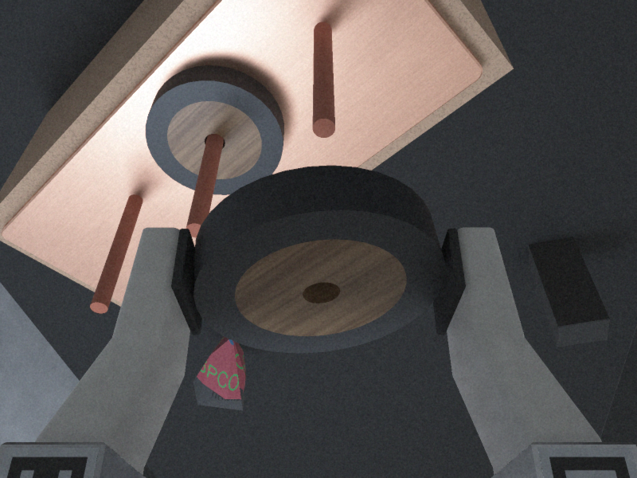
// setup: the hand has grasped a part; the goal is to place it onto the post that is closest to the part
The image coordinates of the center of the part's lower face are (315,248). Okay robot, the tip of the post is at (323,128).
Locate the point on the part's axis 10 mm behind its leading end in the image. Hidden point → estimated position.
(320,284)
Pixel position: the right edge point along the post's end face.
(335,128)
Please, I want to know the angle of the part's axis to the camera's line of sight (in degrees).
53
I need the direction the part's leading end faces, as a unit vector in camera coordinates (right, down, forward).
[-0.11, -0.78, 0.62]
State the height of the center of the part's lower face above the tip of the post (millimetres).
48
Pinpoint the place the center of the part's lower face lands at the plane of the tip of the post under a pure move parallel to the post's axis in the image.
(316,128)
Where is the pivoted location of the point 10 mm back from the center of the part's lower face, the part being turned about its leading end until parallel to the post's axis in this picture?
(315,280)
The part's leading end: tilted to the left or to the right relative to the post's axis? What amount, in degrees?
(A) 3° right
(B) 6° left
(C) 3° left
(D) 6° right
B
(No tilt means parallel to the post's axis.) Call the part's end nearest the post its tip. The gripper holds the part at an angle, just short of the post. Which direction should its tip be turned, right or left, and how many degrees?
Right, 6 degrees
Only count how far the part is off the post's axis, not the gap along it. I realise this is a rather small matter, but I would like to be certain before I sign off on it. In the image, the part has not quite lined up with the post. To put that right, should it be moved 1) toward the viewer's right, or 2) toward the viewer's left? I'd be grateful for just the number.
1
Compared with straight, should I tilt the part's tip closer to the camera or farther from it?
Farther from the camera.
